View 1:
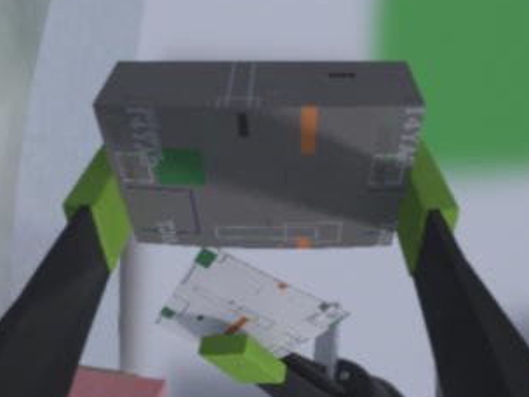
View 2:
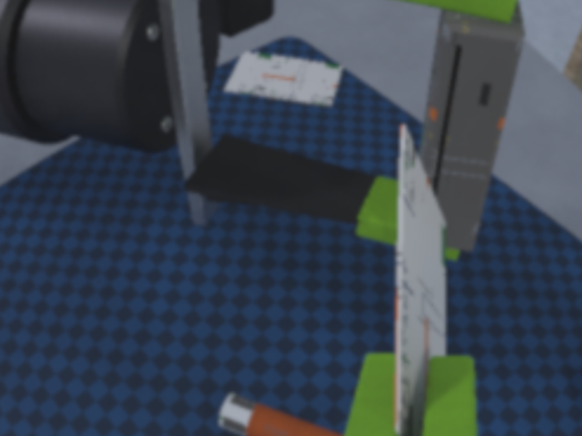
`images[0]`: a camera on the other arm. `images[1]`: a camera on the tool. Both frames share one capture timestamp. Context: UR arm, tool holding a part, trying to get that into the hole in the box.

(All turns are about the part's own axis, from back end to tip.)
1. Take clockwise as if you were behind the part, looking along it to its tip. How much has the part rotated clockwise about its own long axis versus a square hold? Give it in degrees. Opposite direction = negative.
-8
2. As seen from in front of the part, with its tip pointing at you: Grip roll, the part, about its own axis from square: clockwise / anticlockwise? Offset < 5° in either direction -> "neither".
clockwise
